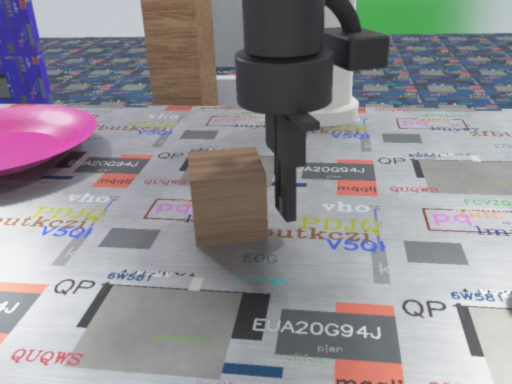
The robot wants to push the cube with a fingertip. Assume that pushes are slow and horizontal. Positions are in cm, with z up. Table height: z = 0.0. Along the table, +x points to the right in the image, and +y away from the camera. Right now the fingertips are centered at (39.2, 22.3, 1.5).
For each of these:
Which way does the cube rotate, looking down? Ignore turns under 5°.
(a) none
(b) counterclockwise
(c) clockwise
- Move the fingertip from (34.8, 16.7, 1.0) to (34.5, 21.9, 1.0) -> a
